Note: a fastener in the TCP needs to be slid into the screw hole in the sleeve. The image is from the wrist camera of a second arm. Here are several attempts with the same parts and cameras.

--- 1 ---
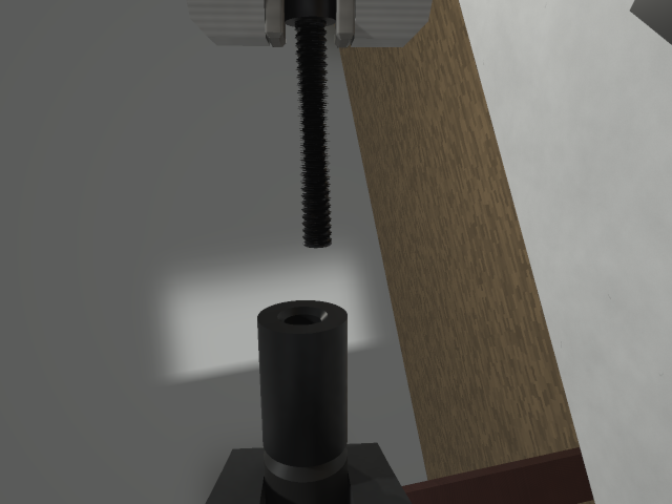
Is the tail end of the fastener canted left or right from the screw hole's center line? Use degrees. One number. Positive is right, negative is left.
-1
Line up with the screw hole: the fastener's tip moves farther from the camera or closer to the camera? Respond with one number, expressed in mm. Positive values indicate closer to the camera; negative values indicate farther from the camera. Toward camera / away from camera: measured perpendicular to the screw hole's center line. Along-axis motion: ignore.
-3
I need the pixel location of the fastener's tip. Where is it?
x=317, y=244
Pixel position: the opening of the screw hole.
x=302, y=315
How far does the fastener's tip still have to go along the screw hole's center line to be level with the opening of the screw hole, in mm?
9 mm

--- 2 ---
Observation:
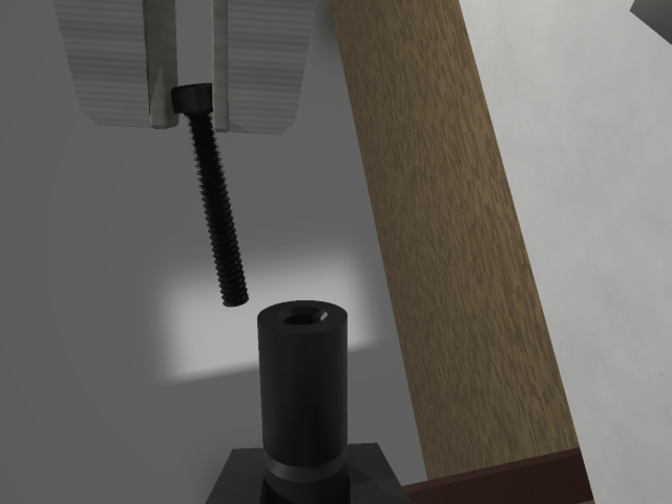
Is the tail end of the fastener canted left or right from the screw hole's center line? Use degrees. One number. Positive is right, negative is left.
-7
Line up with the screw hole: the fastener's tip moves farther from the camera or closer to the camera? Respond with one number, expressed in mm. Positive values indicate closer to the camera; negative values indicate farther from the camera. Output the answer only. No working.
2
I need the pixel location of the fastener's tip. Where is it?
x=236, y=302
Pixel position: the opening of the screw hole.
x=302, y=315
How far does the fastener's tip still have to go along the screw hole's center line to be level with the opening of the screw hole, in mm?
1 mm

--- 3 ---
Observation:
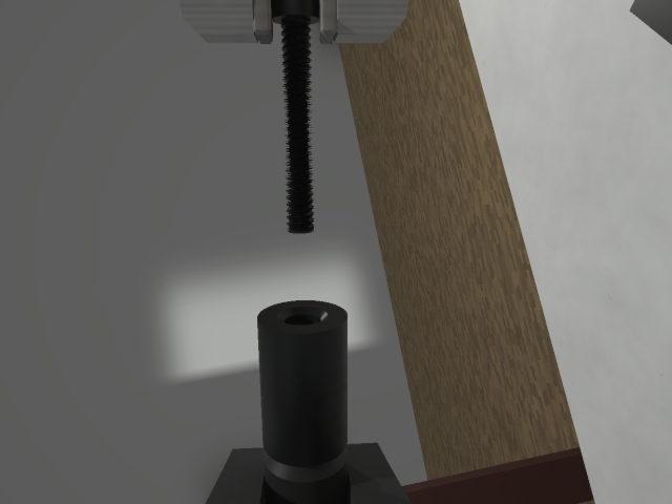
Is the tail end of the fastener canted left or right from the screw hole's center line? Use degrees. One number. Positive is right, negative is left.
0
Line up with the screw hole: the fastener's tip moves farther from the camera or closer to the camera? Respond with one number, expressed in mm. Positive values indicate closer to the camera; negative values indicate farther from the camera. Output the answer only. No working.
0
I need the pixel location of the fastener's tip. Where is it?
x=300, y=231
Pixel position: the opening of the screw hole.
x=302, y=315
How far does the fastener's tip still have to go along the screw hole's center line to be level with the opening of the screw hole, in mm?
9 mm

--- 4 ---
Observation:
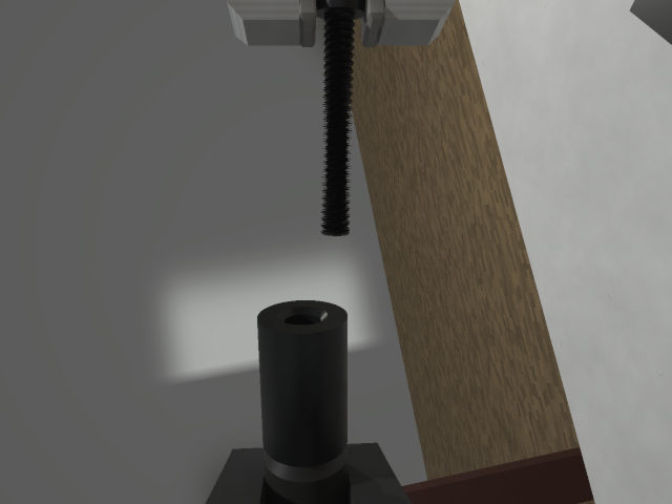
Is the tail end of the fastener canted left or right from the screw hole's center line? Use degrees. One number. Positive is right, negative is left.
2
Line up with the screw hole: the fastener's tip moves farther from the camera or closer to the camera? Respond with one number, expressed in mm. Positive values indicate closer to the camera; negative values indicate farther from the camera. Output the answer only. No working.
-2
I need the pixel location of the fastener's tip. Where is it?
x=335, y=233
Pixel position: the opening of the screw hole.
x=302, y=315
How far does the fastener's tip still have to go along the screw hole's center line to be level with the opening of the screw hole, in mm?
10 mm

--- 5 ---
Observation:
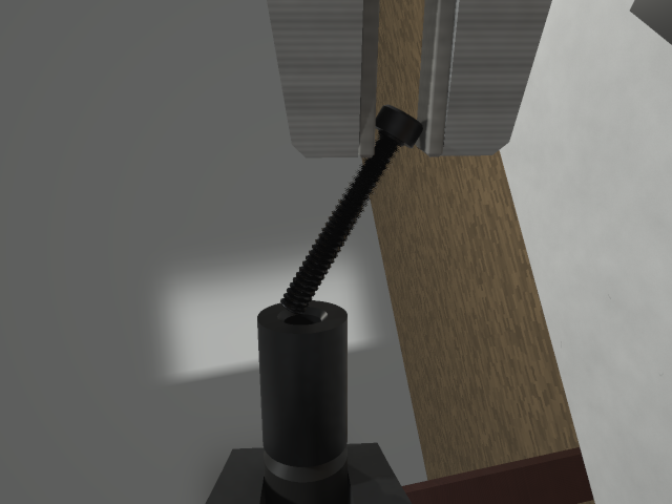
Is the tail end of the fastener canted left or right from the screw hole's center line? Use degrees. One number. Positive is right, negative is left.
30
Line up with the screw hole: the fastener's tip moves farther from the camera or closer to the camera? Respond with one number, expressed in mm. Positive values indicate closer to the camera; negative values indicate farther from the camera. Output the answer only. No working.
-1
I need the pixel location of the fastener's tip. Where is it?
x=291, y=307
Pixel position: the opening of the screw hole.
x=302, y=315
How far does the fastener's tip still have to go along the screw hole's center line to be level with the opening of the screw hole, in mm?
1 mm

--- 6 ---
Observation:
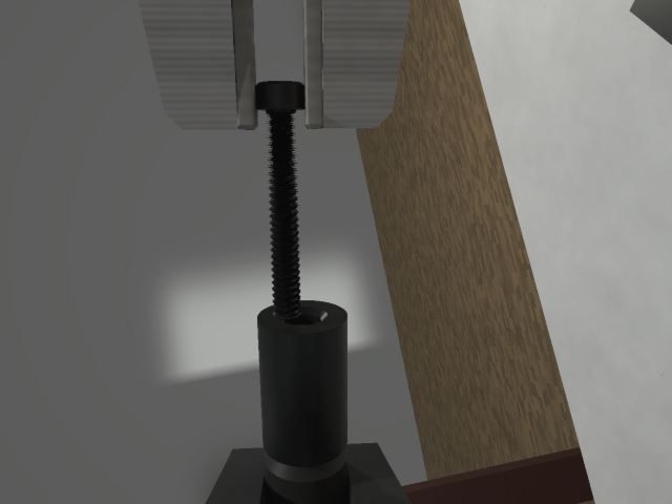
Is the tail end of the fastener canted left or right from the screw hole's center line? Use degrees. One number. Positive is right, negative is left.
0
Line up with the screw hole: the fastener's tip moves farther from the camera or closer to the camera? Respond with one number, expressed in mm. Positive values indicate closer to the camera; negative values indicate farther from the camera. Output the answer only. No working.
-3
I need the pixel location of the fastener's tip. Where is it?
x=287, y=315
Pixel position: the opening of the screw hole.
x=302, y=315
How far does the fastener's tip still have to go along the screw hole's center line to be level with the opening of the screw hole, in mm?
1 mm

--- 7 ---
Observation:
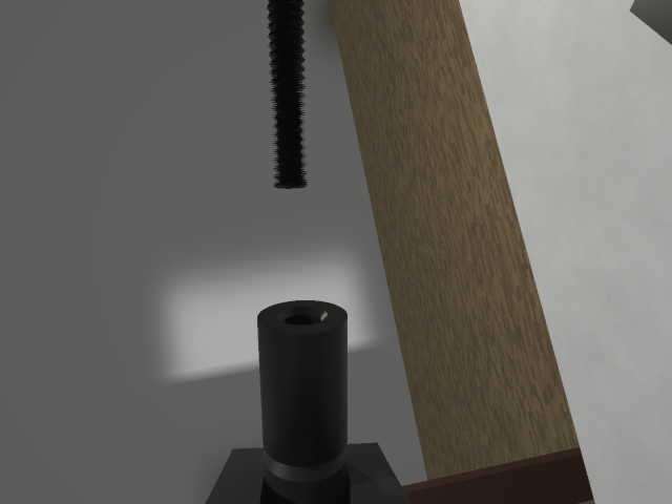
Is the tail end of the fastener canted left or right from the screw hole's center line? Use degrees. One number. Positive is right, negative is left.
0
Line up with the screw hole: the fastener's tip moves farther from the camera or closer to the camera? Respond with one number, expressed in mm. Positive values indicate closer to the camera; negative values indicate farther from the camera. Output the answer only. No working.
-9
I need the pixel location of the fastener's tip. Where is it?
x=290, y=186
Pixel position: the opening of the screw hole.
x=302, y=315
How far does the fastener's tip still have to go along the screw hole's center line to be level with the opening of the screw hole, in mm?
15 mm

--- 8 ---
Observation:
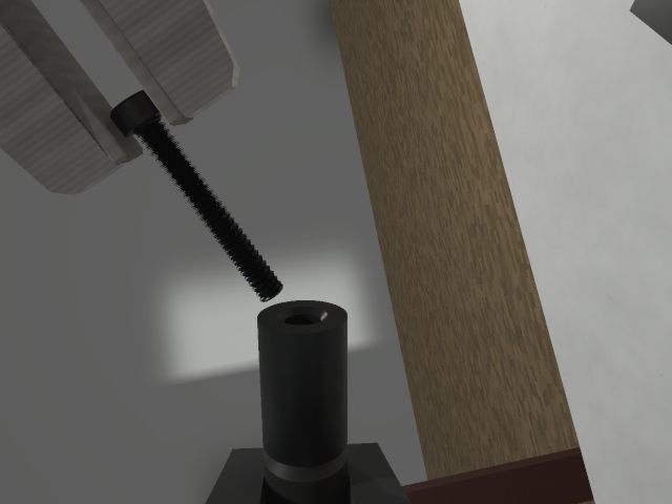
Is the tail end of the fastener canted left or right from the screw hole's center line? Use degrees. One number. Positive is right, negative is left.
-32
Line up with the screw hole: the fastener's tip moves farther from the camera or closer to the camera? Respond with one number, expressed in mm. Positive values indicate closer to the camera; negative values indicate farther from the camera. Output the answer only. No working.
-2
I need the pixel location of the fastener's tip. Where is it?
x=272, y=293
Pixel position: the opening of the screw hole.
x=302, y=315
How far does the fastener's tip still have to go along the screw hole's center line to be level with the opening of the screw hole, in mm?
3 mm
